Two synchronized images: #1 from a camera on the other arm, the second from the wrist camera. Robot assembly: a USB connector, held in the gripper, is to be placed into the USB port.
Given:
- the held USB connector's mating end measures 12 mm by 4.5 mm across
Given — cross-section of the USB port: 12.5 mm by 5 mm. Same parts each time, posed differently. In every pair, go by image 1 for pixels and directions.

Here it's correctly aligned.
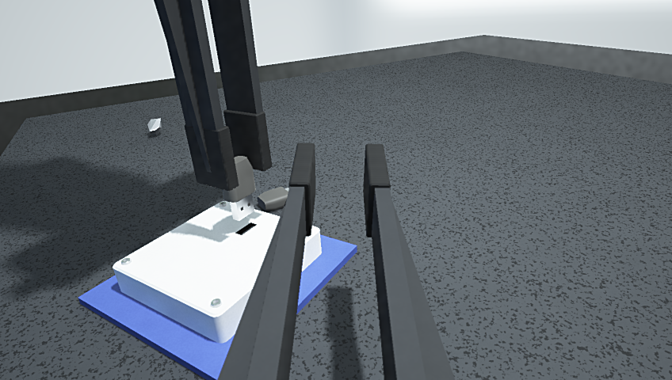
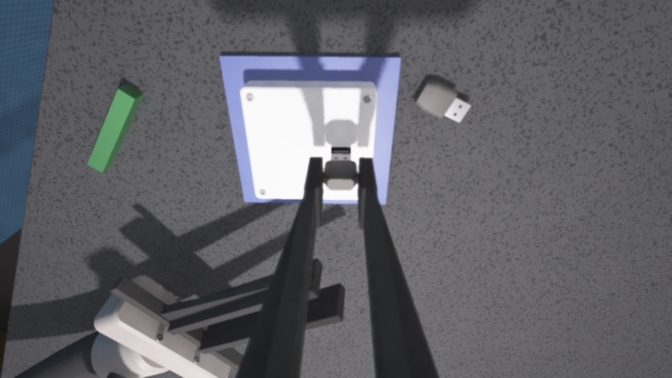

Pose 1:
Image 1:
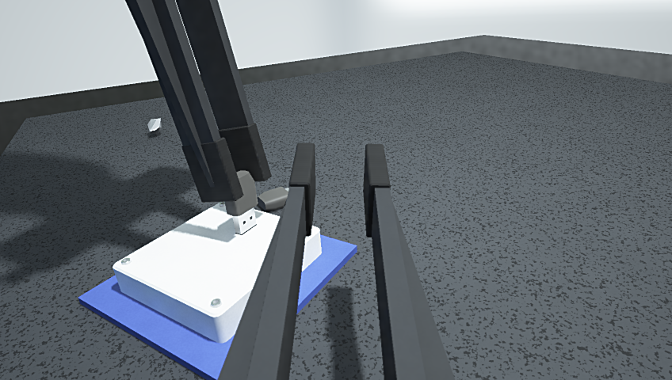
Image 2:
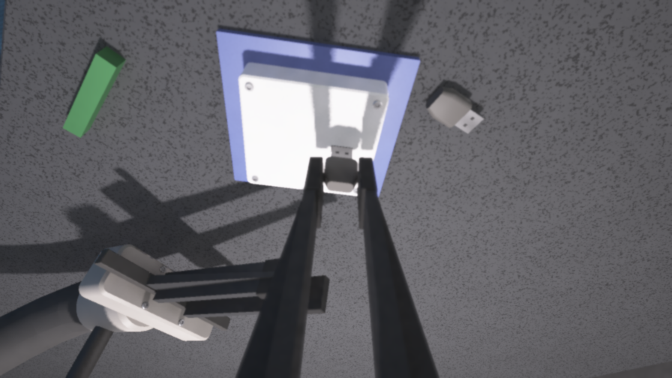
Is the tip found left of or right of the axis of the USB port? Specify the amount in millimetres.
left, 0.1 mm
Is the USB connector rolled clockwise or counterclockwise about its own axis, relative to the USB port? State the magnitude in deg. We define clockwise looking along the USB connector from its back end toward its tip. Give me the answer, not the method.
0°
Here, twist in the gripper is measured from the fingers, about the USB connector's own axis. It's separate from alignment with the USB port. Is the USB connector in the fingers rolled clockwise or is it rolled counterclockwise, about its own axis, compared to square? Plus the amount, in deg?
clockwise, 7°
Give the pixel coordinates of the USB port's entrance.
[246, 228]
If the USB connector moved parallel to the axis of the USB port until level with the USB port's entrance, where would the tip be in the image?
[246, 228]

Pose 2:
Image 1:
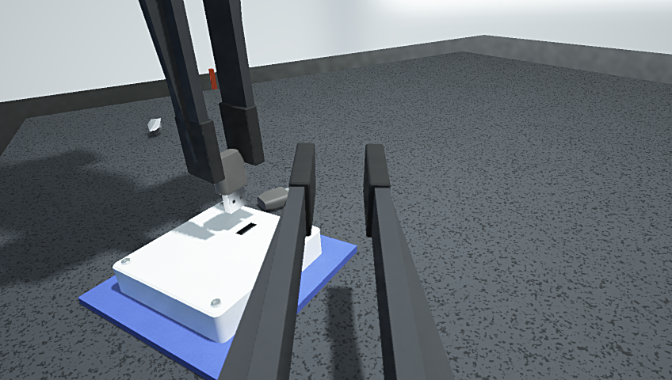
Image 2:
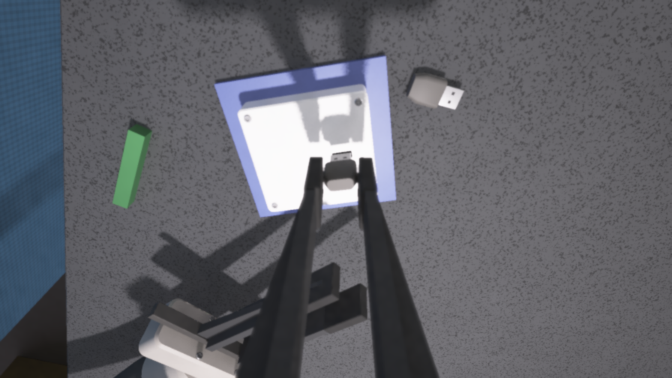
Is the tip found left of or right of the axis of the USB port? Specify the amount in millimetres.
left, 3.2 mm
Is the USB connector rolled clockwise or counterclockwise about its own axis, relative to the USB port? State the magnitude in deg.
clockwise, 1°
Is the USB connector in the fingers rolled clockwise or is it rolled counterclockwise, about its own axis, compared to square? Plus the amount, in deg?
counterclockwise, 8°
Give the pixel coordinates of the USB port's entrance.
[246, 228]
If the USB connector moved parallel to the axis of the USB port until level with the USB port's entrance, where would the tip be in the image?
[239, 226]

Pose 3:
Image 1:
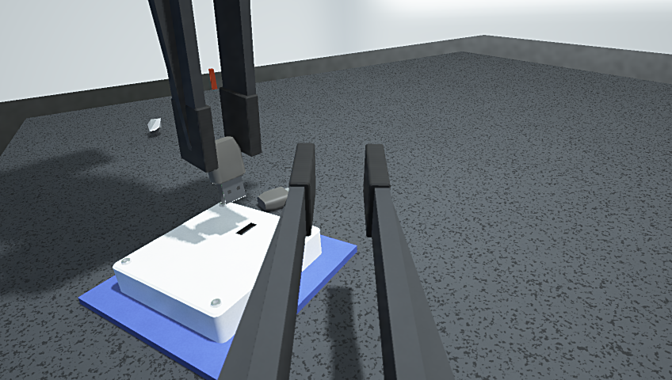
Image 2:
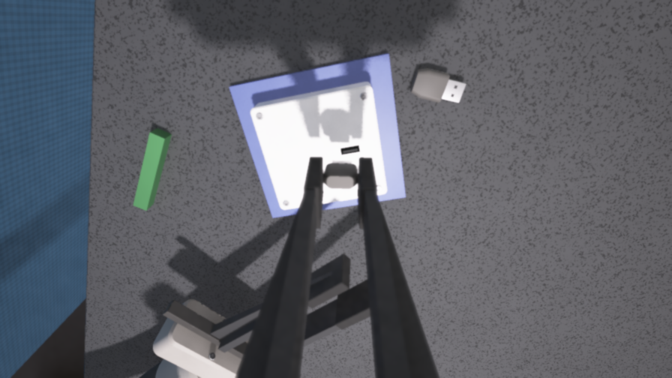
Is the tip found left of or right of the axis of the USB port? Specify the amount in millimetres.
left, 3.5 mm
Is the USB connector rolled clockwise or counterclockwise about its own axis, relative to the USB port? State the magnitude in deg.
clockwise, 12°
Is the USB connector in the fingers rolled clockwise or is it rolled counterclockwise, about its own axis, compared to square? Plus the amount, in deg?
0°
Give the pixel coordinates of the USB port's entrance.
[246, 228]
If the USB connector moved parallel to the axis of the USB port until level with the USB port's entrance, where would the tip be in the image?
[240, 233]

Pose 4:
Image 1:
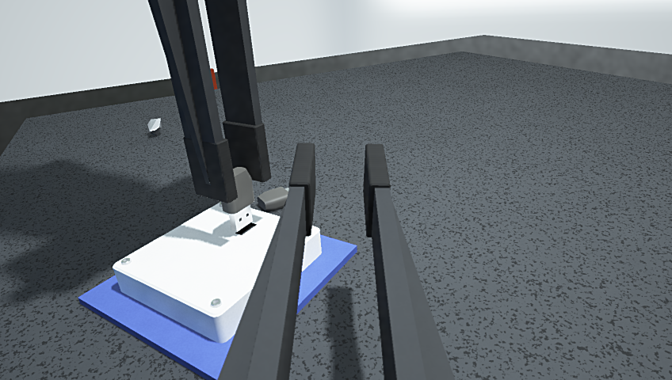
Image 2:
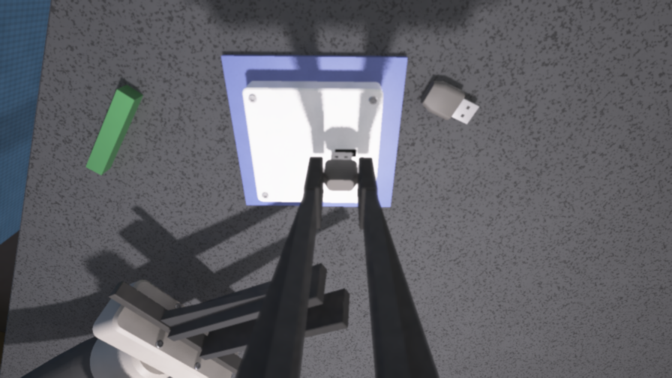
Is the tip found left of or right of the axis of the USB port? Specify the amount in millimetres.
left, 1.9 mm
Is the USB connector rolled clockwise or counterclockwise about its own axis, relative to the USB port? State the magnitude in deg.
0°
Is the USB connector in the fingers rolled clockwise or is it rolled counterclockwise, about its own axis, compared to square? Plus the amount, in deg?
0°
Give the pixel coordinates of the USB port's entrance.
[246, 228]
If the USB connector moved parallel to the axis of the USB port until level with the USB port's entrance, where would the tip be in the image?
[243, 230]

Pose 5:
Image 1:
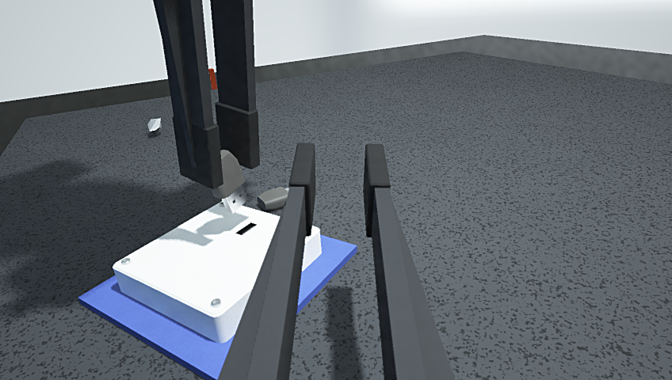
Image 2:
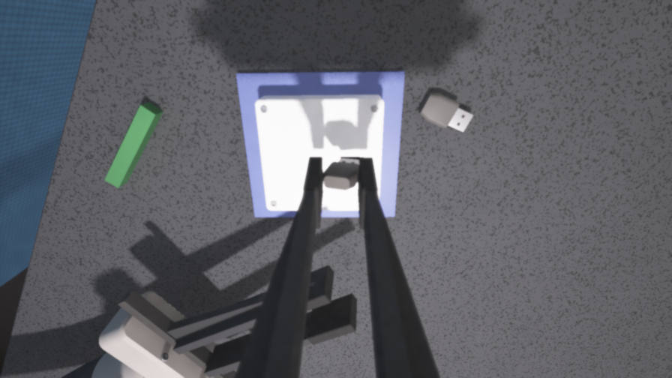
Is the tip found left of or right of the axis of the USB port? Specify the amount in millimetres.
left, 2.3 mm
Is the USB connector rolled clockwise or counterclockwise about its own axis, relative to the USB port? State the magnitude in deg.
clockwise, 1°
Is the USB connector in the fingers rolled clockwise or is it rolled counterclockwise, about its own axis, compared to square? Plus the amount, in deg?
0°
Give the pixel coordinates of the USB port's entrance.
[246, 228]
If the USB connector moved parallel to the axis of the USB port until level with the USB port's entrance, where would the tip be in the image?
[241, 227]
